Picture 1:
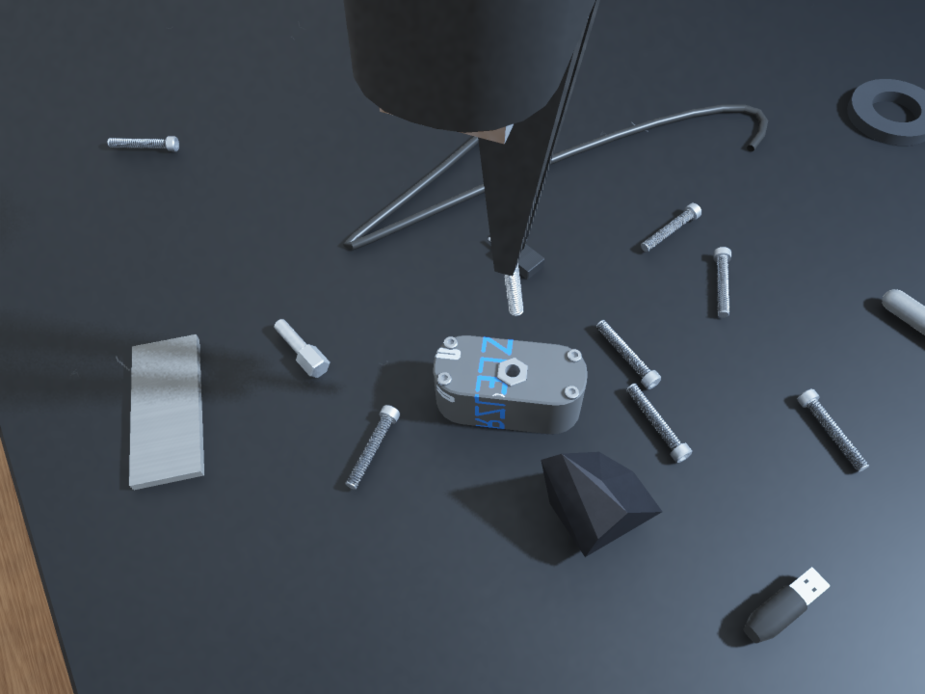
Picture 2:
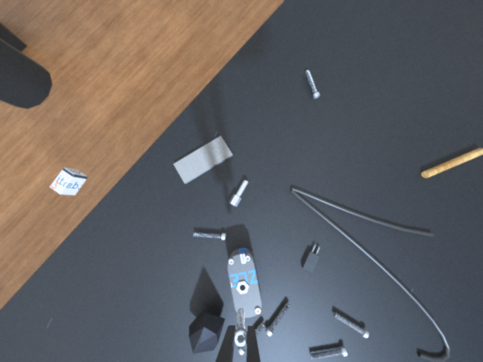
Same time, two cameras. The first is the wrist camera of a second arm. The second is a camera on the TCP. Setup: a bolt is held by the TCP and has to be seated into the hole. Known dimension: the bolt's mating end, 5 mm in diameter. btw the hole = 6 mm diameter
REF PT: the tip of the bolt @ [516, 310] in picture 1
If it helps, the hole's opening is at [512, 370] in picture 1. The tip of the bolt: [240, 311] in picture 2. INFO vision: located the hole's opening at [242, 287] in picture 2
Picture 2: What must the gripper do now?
Swing the bolt's tail end 8° farther from the camera, pivoting on its tip. Then push it straight in.
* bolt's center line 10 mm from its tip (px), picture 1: [513, 291]
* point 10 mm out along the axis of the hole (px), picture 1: [513, 357]
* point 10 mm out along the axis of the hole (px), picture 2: [242, 292]
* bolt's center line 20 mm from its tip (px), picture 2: [240, 324]
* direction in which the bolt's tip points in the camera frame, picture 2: [-0.02, 0.26, 0.97]
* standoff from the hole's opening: 39.7 mm
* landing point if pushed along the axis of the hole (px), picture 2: [242, 287]
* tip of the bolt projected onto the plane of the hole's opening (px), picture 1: [512, 370]
